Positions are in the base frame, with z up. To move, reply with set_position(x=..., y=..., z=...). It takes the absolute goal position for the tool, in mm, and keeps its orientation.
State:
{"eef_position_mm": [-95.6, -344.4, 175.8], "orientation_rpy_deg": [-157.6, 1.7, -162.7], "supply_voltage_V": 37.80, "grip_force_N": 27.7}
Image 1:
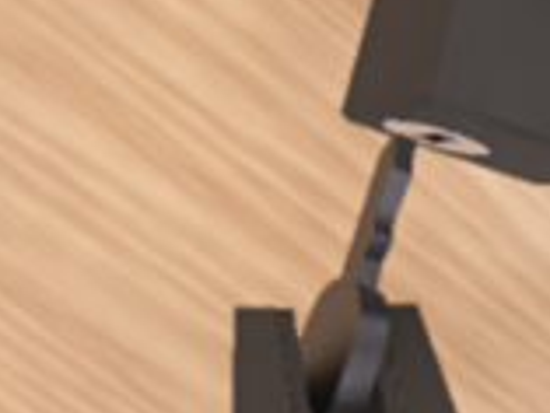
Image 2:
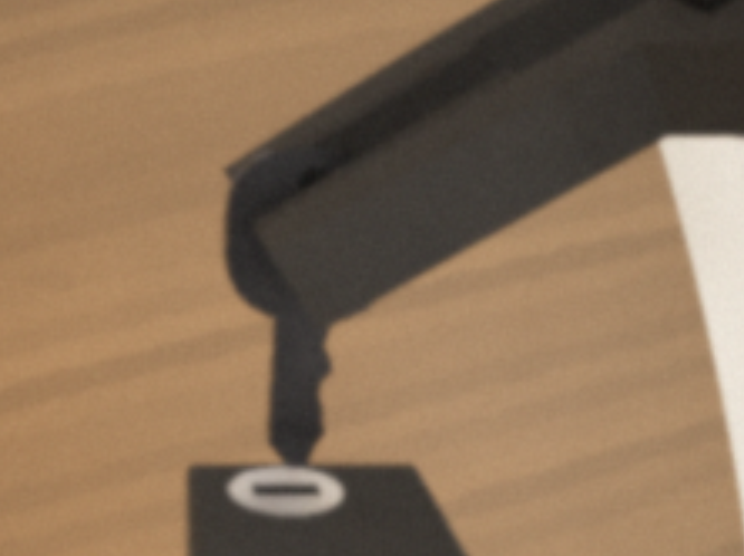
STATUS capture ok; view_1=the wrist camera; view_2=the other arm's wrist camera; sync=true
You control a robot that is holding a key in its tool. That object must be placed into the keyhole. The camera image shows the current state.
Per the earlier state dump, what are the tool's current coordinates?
[-95.6, -344.4, 175.8]

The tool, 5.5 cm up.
set_position(x=-95.6, y=-344.4, z=230.8)
